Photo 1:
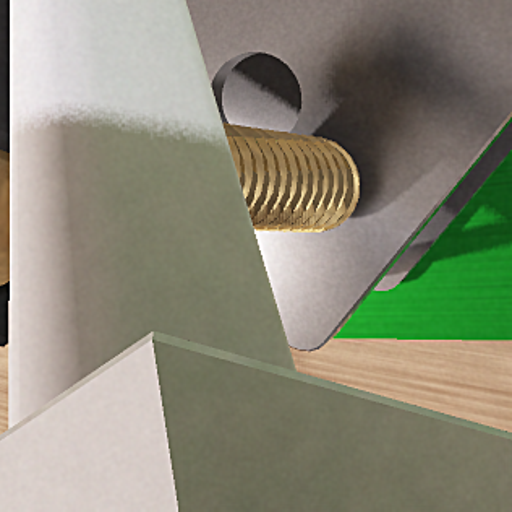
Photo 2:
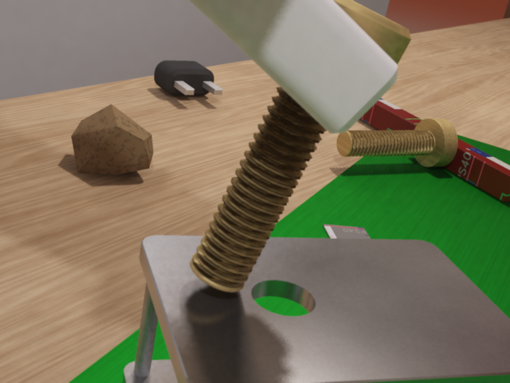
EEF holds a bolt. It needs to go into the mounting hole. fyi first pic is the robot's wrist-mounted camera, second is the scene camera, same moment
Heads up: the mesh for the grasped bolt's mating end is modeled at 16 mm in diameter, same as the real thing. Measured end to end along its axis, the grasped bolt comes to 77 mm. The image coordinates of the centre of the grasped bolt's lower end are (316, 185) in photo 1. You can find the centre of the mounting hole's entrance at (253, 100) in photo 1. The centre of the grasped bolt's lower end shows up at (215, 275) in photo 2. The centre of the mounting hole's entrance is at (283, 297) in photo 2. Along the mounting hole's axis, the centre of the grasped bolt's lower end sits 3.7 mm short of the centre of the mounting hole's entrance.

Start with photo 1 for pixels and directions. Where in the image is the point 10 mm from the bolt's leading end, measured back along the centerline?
(279, 181)
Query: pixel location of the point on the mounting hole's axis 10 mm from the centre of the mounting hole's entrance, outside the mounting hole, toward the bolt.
(227, 102)
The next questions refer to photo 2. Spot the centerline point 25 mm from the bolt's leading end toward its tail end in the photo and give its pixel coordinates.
(257, 194)
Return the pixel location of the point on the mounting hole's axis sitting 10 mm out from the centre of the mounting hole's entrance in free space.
(290, 264)
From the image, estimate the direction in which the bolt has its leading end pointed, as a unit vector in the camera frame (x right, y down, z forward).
[-0.44, 0.85, 0.28]
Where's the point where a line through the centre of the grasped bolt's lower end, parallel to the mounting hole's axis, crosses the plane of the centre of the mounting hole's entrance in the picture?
(213, 287)
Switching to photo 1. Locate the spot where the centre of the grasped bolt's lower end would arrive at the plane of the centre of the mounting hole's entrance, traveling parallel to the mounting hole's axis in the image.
(324, 182)
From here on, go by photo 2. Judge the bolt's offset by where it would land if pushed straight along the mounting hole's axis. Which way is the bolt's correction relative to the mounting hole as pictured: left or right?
Right
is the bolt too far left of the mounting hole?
yes
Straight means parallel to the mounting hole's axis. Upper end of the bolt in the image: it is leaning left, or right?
right
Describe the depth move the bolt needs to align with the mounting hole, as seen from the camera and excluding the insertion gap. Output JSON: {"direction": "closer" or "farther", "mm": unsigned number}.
{"direction": "farther", "mm": 3}
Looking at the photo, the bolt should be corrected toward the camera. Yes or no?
No
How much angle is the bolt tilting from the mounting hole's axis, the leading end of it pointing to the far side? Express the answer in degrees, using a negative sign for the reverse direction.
-7
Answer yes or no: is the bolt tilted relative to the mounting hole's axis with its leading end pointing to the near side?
Yes
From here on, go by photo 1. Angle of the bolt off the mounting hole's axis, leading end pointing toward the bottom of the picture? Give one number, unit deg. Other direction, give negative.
12
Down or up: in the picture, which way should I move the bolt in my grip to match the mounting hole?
up
